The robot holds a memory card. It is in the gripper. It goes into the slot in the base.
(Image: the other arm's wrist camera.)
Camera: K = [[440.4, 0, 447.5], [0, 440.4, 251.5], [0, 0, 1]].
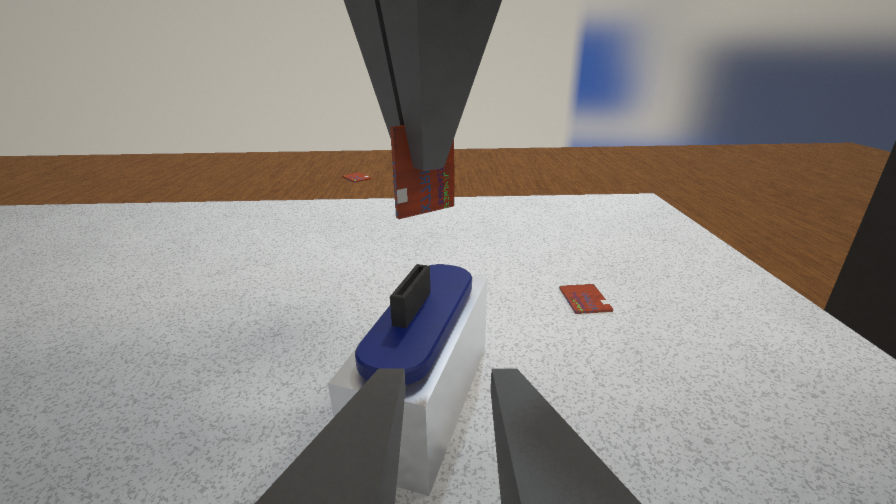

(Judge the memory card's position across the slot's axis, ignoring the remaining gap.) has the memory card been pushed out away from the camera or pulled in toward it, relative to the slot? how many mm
pulled in toward the camera, 2.8 mm

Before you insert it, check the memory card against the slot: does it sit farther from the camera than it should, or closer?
Closer

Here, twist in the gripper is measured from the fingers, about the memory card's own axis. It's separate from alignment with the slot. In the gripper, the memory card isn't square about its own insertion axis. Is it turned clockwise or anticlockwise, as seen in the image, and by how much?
clockwise, 3°

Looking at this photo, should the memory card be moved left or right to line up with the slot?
It should be moved left.

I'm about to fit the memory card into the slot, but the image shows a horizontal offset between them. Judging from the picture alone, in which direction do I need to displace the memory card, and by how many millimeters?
Left, 6.9 mm.

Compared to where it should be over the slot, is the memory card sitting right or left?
right

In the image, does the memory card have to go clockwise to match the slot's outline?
No.

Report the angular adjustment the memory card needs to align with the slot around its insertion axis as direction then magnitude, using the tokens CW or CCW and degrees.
CCW 39

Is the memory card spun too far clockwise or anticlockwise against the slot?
clockwise
